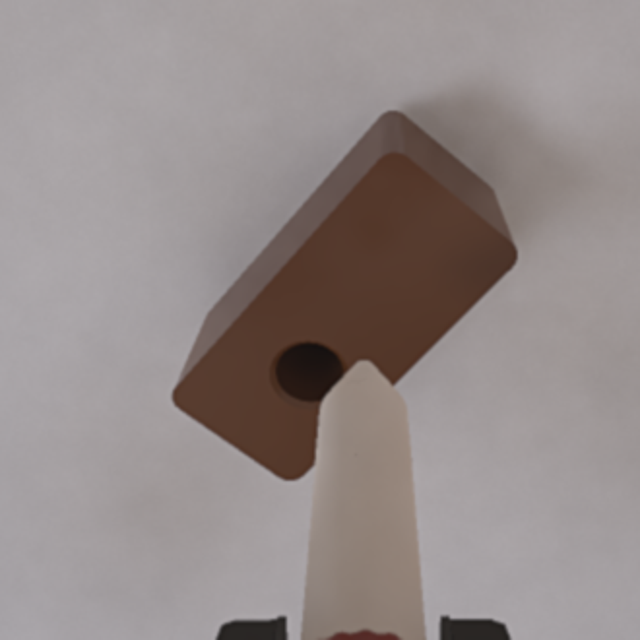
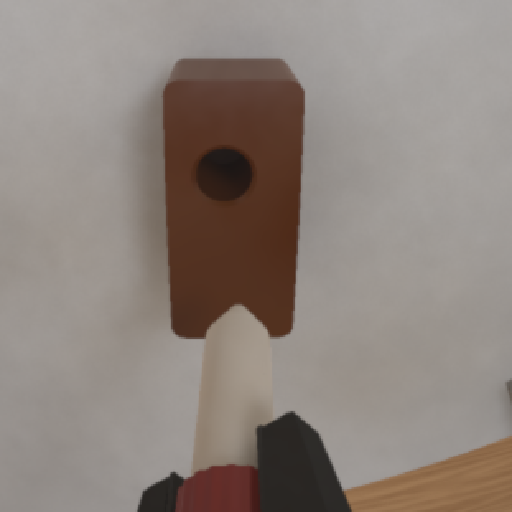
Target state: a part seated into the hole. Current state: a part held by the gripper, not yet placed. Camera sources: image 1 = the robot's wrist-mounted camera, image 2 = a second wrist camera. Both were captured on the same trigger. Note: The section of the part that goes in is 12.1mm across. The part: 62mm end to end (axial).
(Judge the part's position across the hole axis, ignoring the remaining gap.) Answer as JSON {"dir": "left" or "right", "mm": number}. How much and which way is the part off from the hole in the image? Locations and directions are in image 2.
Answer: {"dir": "right", "mm": 1.8}
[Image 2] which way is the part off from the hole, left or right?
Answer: right
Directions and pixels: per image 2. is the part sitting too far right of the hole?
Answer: yes
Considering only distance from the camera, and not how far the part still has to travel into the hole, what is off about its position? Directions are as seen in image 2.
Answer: It is too far from the camera
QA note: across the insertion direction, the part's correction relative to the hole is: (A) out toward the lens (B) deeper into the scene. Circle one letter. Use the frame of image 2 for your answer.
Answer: A
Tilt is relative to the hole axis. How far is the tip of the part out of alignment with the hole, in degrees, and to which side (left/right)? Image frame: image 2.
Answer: 2.4 degrees, right
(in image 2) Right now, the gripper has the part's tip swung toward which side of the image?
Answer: Right
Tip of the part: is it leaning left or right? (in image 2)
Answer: Right.
